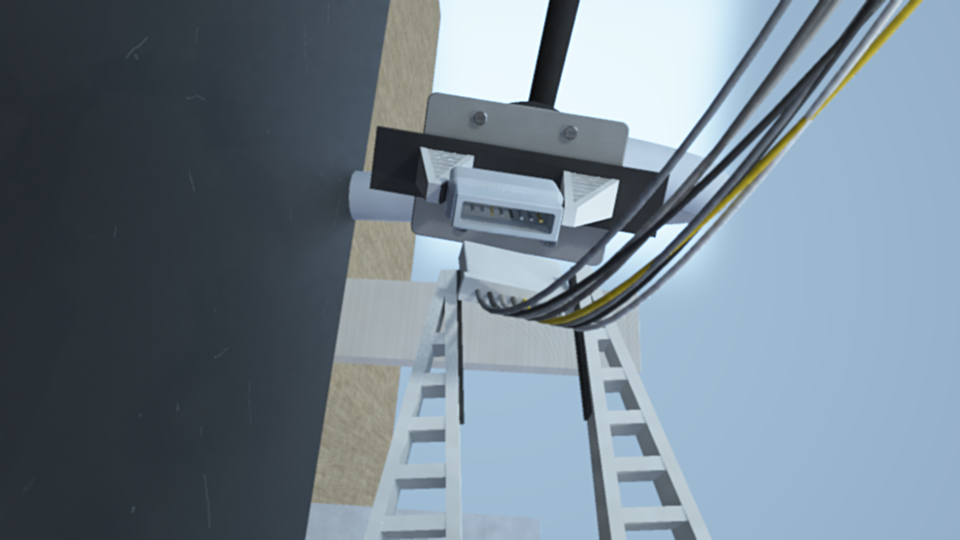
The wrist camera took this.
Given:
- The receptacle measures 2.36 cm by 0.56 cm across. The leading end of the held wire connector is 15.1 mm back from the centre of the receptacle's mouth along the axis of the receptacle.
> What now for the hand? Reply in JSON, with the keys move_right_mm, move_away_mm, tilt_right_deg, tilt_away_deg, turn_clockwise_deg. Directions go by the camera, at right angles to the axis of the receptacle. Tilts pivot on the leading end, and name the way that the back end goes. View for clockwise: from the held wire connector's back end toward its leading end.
{"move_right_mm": 2.4, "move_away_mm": -5.0, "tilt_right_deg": 0, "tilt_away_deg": -5, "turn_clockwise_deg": -6}
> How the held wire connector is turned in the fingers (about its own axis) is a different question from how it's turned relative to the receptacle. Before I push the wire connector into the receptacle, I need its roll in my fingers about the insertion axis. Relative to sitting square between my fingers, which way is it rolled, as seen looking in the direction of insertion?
Clockwise
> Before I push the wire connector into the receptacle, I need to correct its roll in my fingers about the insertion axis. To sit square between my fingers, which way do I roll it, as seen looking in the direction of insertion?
Counterclockwise
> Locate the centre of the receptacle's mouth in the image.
(507, 218)
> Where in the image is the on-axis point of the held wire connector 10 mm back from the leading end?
(513, 280)
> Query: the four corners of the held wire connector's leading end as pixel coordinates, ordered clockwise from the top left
(463, 239), (558, 261), (551, 279), (457, 259)
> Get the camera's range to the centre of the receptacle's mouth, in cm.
16.3 cm
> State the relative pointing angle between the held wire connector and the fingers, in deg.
34
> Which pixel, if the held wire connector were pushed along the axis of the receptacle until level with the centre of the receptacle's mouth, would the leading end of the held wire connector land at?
(503, 238)
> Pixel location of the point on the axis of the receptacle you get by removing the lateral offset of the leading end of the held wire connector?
(513, 237)
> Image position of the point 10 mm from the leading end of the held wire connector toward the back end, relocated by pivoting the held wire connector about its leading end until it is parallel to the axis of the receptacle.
(512, 276)
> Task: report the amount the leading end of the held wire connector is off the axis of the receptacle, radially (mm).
5.5
